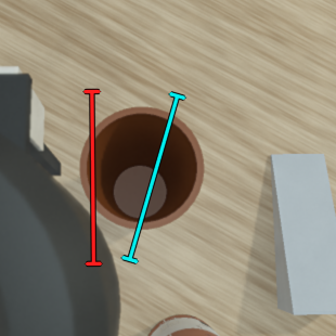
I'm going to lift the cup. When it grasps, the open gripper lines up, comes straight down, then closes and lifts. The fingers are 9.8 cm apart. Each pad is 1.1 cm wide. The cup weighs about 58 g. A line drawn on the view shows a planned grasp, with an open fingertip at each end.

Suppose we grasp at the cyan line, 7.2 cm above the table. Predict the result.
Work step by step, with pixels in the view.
Open fingertips: [129, 259] and [177, 95]
Way in: clear.
The fingers overlap it by 3.6 cm from their tips.
Width at the pads: 6.1 cm
Once gripped, the pads press on it head-on.
Weight: about 58 g
Center of mass: [140, 182], 0.7 cm horizontally from the middle of where it's gripped
The pads can hold that.
Answer: It's held firmly, and lifts cleanly.
